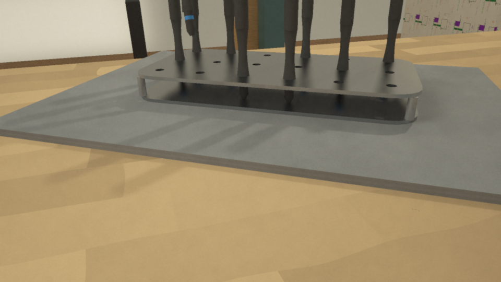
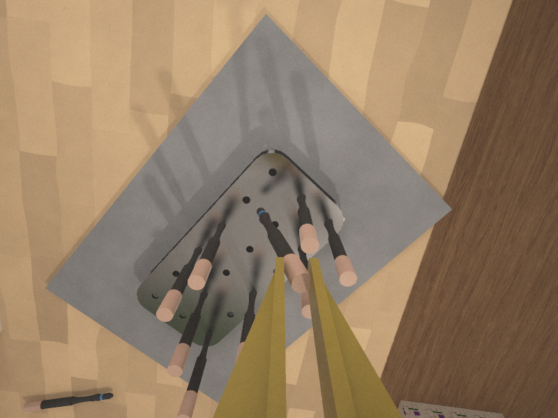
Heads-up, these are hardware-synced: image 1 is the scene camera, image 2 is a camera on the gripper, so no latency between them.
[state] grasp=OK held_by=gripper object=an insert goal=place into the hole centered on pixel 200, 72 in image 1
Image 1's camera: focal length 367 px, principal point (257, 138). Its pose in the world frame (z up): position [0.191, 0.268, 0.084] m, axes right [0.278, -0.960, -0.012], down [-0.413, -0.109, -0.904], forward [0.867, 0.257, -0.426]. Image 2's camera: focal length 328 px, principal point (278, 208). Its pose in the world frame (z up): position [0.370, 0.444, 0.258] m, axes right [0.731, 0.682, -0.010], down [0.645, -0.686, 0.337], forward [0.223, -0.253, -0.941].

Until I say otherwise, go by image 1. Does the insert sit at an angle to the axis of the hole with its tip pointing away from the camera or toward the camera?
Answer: toward

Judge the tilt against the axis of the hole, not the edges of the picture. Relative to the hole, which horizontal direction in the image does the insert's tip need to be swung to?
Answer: Left

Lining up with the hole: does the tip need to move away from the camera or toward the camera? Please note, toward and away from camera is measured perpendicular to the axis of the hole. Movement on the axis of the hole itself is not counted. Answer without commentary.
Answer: toward

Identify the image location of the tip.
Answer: (191, 35)

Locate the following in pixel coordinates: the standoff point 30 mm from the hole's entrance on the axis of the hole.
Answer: (196, 24)

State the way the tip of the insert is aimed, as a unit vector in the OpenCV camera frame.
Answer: [0.13, 0.97, 0.21]

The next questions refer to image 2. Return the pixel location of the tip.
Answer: (259, 209)

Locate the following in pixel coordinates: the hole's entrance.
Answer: (246, 200)

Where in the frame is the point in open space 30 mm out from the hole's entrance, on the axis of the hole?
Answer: (241, 213)

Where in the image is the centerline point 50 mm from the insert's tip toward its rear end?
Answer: (276, 239)

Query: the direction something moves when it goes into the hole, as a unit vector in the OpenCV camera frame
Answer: [0.01, -0.34, 0.94]

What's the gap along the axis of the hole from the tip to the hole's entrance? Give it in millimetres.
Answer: 21.7 mm

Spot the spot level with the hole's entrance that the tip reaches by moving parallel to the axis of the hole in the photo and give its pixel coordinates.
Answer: (261, 200)

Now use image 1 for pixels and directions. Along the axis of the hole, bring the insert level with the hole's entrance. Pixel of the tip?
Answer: (194, 68)
